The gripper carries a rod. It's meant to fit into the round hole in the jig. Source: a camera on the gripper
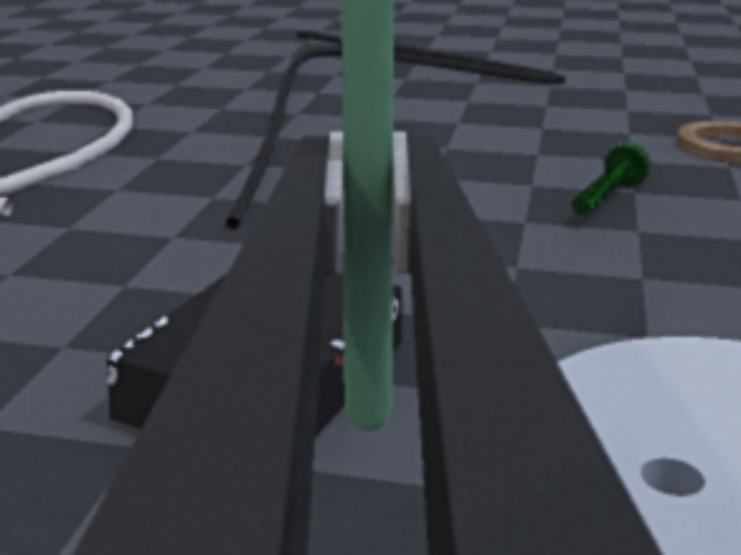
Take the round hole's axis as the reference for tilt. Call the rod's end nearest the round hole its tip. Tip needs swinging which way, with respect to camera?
Toward the camera.
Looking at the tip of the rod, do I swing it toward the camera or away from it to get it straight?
Toward
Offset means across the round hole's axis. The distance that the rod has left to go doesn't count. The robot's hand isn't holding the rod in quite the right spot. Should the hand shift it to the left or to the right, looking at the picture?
It should shift it to the right.
